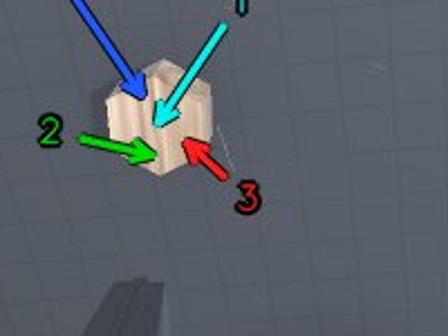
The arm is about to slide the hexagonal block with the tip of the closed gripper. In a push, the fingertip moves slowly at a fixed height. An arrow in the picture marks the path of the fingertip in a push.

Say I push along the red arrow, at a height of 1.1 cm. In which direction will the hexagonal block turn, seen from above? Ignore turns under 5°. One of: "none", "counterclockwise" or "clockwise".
none
